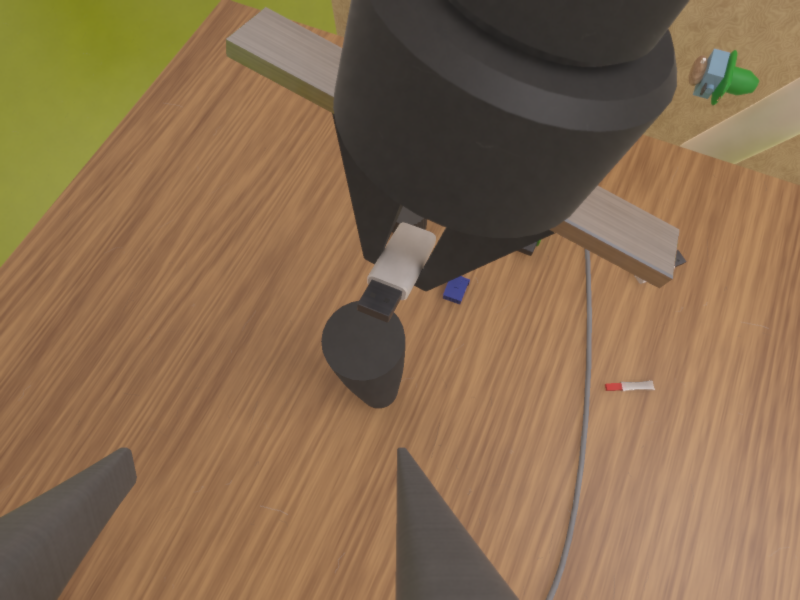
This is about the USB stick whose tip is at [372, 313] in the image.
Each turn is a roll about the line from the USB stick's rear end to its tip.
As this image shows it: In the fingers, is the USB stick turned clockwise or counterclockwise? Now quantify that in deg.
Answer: Counterclockwise, 12°
